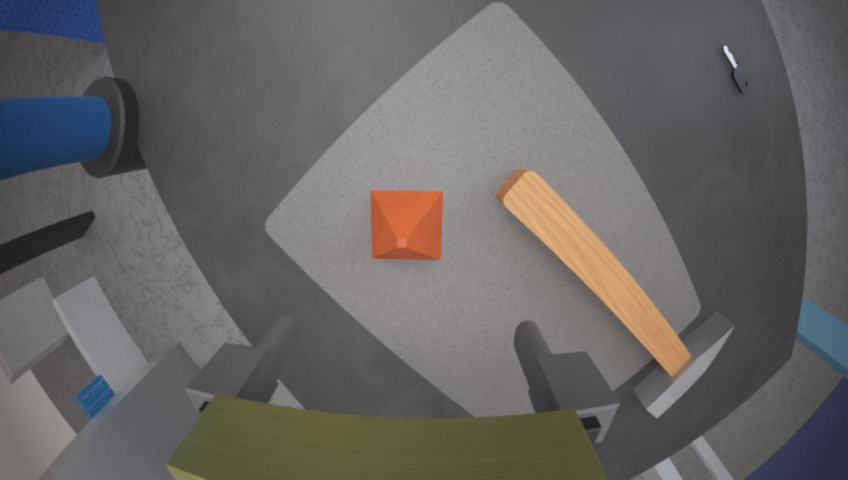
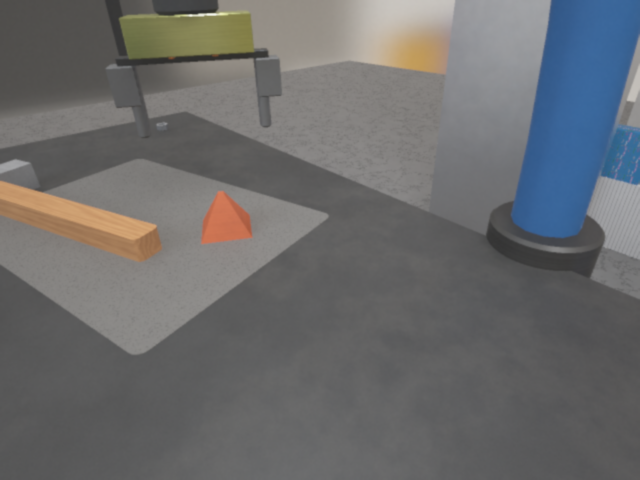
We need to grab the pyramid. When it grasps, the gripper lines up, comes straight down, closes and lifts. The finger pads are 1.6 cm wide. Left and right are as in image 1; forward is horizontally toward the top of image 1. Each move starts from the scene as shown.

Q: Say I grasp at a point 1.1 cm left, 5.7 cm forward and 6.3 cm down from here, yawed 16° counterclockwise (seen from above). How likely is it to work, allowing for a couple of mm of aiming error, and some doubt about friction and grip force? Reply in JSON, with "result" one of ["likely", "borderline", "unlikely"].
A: {"result": "unlikely"}

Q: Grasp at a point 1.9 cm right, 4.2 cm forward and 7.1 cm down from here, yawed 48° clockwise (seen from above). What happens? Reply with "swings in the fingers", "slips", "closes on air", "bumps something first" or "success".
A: closes on air

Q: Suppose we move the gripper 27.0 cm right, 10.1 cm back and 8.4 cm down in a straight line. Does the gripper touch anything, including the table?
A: Yes.

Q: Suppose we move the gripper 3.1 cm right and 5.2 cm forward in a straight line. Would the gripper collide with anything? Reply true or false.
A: false

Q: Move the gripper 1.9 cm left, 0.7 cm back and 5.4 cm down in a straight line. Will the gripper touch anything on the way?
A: No
